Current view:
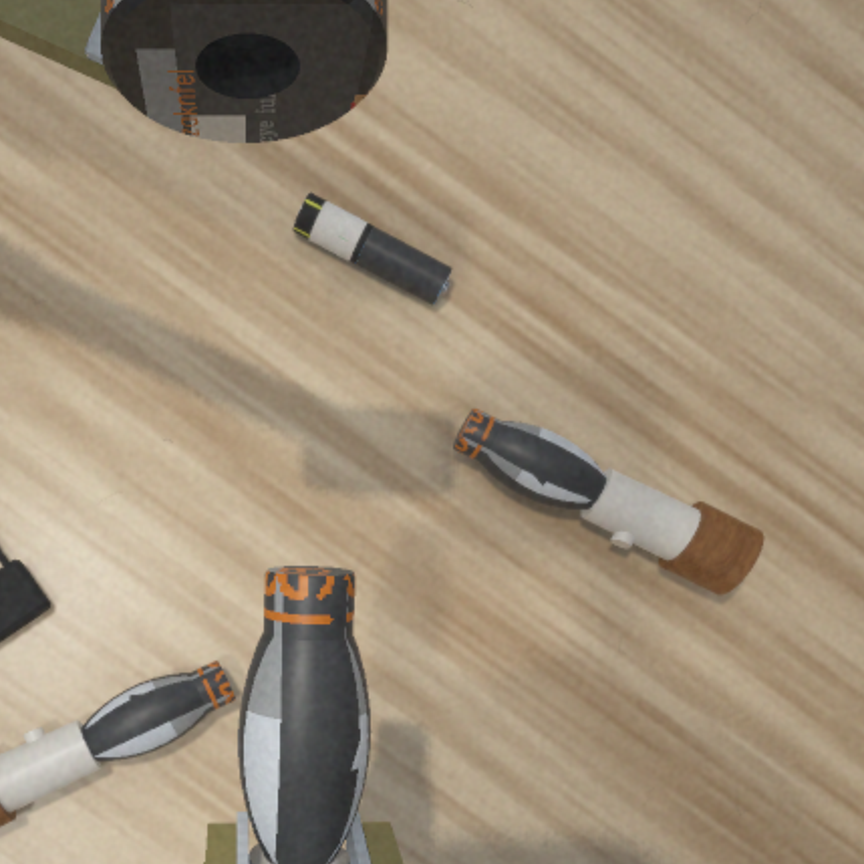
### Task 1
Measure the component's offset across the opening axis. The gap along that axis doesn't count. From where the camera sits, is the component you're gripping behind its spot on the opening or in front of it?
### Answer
Behind

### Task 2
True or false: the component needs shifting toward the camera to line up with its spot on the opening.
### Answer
True

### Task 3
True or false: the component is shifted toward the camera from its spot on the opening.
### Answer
False

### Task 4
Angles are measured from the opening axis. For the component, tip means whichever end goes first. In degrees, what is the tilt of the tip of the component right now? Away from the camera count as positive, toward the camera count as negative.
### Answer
-11°

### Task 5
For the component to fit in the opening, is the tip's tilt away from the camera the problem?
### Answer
No

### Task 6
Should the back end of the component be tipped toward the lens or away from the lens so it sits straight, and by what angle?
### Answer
Toward the lens, 11°

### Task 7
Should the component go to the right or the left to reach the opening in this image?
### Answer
The left
